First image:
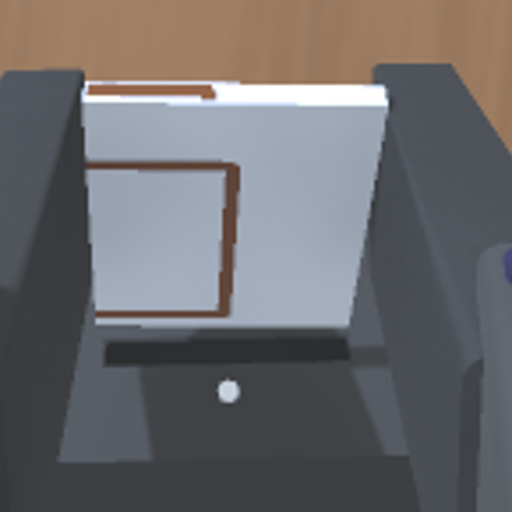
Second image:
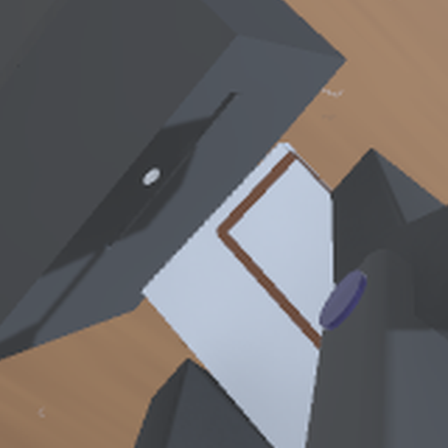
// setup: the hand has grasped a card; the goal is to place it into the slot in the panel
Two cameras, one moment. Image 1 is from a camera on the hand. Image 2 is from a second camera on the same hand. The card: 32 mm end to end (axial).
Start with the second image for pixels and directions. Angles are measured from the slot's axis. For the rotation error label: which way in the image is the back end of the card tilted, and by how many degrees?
Left, 2°
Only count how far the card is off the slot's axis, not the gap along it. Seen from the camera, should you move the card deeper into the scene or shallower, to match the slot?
Deeper
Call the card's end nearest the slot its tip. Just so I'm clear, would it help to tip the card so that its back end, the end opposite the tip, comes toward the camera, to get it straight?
Yes
